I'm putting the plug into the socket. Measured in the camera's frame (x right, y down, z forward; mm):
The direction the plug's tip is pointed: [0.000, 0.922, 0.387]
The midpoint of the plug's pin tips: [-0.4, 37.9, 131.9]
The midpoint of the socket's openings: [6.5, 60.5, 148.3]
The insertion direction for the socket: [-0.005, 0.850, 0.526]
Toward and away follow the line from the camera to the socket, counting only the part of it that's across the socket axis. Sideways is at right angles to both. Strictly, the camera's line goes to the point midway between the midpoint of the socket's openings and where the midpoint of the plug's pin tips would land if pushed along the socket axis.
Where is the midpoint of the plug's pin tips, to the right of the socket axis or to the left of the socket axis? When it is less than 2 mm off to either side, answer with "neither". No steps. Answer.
Left

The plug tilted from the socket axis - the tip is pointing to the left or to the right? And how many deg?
1° right

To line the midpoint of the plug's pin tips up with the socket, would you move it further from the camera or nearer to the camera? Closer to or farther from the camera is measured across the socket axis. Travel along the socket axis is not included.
Further

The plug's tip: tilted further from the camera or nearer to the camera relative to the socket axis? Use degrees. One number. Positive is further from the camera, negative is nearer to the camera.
-9
